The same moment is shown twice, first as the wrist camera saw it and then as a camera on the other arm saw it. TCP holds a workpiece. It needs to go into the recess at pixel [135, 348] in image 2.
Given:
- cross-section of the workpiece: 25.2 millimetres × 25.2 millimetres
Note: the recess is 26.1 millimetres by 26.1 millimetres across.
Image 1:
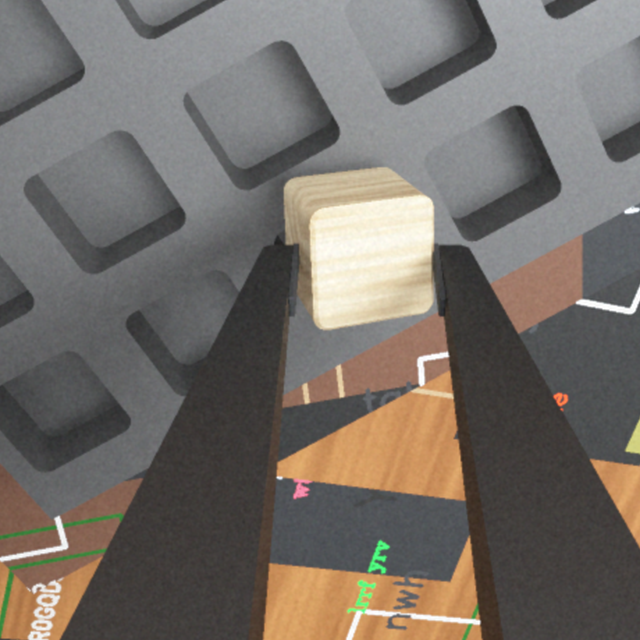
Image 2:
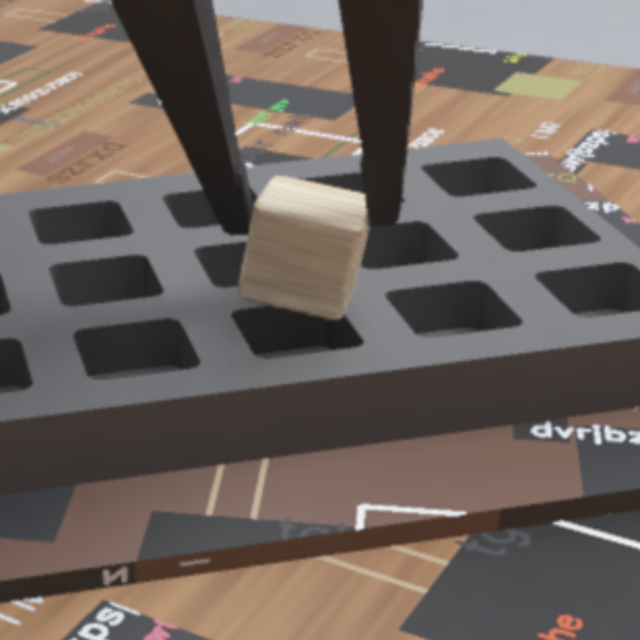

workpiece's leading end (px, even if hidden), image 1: [340, 226]
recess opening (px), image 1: [200, 334]
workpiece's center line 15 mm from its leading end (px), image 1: [362, 250]
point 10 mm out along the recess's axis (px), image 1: [199, 359]
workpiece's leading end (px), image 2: [296, 291]
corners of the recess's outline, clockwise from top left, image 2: [70, 330], [178, 316], [204, 367], [89, 382]
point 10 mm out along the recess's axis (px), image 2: [133, 308]
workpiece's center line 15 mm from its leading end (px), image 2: [309, 232]
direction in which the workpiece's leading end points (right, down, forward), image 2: [-0.13, 0.85, 0.52]
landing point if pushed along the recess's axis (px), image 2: [295, 309]
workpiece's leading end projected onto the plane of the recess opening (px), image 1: [338, 217]

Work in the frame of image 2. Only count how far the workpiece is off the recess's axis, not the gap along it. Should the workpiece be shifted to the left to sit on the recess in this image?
Yes

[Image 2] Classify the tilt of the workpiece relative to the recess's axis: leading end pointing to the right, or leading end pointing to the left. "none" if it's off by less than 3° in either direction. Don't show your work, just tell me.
left

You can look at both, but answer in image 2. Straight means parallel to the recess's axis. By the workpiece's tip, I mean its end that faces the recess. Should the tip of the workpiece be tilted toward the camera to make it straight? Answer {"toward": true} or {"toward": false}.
{"toward": false}

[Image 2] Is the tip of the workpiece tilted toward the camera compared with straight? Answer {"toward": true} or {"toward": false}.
{"toward": true}

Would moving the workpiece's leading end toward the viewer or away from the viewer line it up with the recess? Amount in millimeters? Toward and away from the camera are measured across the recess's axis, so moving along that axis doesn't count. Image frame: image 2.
toward, 19 mm

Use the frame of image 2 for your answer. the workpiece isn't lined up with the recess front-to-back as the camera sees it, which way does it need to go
forward, toward the camera

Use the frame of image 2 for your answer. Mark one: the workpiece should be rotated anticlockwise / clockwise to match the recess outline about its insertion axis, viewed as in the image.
anticlockwise

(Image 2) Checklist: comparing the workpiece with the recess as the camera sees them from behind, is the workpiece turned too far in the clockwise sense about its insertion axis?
Yes
